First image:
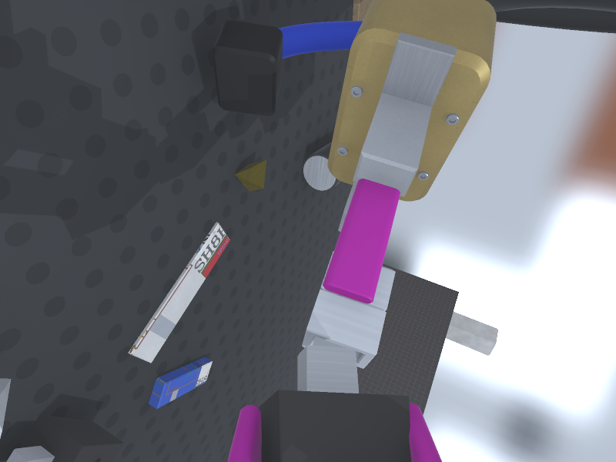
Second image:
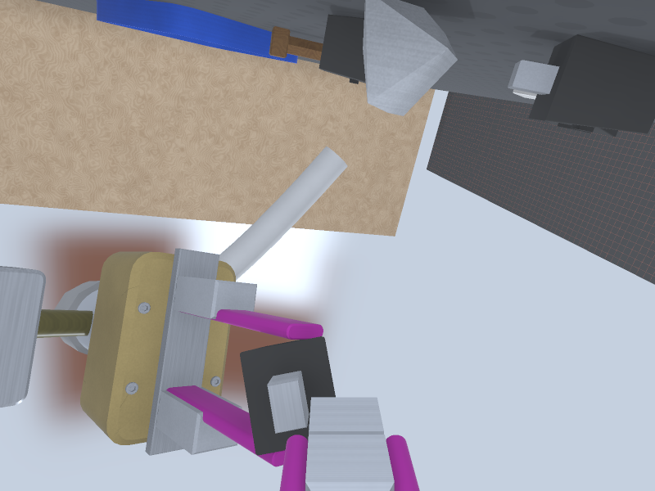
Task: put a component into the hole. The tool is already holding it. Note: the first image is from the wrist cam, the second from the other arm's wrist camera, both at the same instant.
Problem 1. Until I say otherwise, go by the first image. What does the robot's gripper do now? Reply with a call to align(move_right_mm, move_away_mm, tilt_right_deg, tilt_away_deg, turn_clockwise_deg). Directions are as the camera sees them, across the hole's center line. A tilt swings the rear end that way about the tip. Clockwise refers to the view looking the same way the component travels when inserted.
align(2.7, 15.5, -19, -1, -11)

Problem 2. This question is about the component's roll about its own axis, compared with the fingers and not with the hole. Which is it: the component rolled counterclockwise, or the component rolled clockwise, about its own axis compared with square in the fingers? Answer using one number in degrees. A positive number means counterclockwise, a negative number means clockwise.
-16.7

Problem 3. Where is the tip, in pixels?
(326, 351)

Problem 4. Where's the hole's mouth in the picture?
(336, 350)

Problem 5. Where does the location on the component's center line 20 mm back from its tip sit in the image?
(329, 437)

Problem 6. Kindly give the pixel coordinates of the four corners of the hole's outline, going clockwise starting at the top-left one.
(315, 337), (363, 354), (356, 363), (311, 347)

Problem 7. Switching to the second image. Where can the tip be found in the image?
(286, 406)

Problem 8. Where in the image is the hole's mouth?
(343, 432)

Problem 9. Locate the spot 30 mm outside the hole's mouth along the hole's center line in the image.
(340, 373)

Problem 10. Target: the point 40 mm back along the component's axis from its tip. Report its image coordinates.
(297, 376)

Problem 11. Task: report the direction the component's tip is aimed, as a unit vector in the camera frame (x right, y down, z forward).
[0.00, -0.11, -0.99]

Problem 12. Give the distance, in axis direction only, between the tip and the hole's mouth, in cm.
0.6 cm

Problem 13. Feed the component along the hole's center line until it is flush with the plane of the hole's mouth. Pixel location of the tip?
(284, 420)

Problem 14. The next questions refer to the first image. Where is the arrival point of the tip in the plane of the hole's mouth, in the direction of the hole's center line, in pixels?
(332, 330)
